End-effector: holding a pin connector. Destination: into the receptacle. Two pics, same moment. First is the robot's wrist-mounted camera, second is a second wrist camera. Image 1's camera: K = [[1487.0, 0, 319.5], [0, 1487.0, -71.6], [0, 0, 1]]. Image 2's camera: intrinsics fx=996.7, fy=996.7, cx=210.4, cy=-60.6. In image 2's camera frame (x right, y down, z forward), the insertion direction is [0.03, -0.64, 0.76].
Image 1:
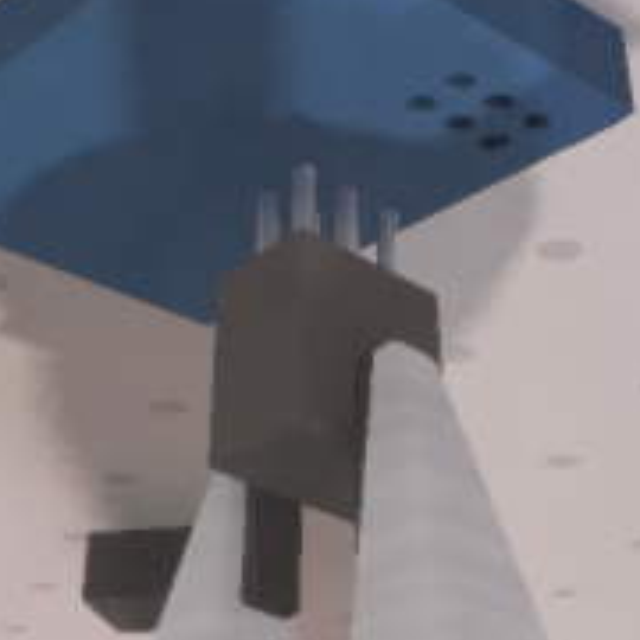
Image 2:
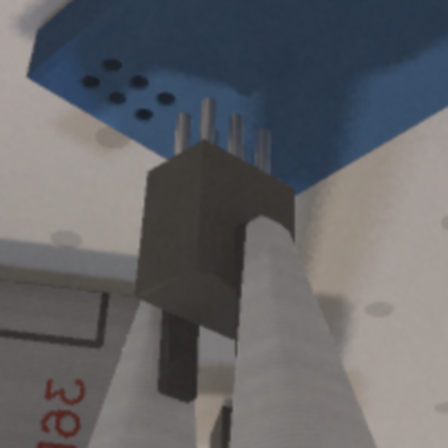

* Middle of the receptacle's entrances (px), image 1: (478, 114)
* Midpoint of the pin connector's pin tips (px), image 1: (327, 205)
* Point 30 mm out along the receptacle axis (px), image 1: (499, 426)
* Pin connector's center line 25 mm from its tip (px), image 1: (330, 465)
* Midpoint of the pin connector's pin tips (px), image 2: (223, 124)
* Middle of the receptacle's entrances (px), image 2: (128, 91)
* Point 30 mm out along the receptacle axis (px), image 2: (104, 275)
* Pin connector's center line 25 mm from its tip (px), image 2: (215, 299)
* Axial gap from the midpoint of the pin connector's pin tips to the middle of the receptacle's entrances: 8.1 mm
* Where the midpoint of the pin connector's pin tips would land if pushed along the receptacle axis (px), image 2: (225, 80)
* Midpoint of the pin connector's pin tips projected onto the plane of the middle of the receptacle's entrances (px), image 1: (327, 130)

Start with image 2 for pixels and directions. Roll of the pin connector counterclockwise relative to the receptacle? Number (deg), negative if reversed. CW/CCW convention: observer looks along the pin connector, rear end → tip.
0

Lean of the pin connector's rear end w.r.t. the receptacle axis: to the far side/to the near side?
Far side

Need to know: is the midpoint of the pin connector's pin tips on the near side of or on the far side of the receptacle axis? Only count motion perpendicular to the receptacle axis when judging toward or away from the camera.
Near side

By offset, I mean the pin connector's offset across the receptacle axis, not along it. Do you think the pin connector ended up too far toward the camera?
Yes
